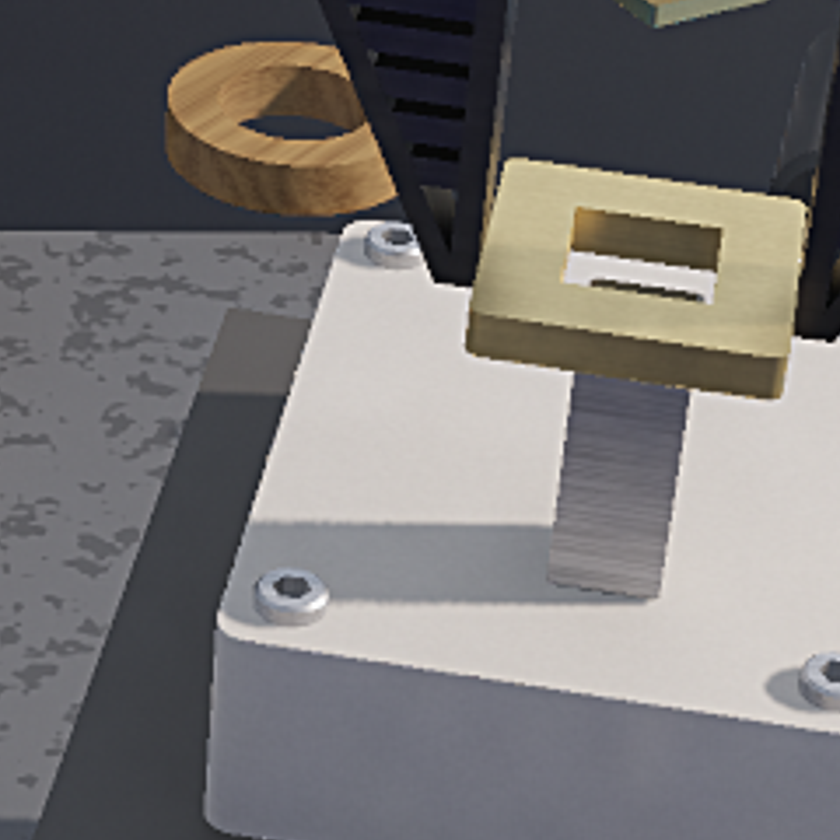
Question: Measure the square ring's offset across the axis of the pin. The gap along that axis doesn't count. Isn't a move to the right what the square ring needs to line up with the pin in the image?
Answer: Yes

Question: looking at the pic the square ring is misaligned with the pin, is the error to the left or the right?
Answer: to the left

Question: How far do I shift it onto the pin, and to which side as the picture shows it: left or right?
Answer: 1 mm to the right
